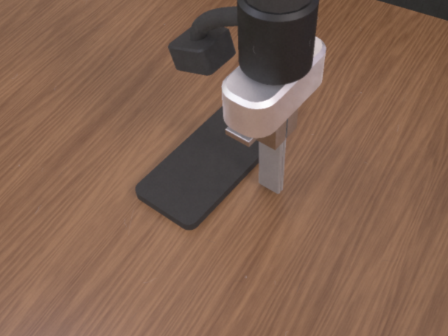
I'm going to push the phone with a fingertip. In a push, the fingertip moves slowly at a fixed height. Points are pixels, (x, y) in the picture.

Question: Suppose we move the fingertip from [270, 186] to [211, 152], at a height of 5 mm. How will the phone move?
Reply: It slides, and turns counterclockwise by about 15° (seen from above).
